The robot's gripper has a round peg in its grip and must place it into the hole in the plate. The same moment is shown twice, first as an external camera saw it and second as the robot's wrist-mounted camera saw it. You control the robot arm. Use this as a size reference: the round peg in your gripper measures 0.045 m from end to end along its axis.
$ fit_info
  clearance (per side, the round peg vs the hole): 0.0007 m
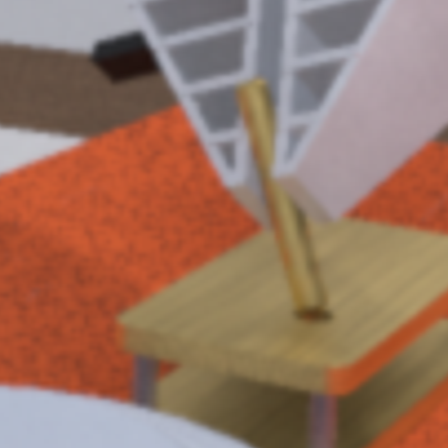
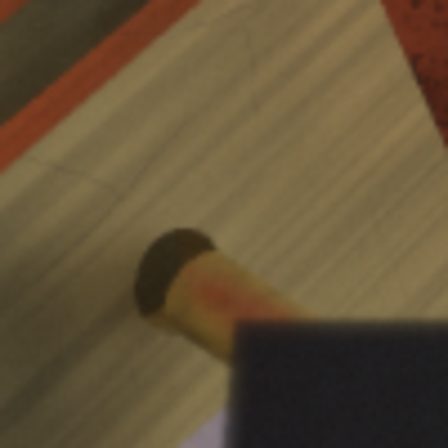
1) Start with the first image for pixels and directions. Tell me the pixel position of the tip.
(314, 310)
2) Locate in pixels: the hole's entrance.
(313, 315)
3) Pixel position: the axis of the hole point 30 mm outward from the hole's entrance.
(320, 161)
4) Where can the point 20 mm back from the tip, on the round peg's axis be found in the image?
(285, 208)
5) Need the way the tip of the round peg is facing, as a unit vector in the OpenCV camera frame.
[0.25, 0.96, -0.11]
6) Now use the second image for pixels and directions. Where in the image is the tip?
(186, 283)
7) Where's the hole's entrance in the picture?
(179, 281)
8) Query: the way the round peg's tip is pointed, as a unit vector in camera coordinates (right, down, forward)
[-0.75, -0.48, 0.46]
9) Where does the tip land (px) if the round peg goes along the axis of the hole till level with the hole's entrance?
(179, 281)
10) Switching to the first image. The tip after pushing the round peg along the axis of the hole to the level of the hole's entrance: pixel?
(313, 315)
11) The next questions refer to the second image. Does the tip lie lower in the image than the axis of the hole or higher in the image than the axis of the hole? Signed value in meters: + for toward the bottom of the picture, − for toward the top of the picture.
0.0000
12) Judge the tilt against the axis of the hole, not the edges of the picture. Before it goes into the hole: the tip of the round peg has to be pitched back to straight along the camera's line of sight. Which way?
Away from the lens
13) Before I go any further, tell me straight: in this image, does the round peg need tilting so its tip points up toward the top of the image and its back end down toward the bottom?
No
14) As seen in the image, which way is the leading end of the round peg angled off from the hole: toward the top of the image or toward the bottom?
top
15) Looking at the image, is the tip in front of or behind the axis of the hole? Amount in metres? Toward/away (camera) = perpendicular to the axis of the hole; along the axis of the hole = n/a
0.0000 m
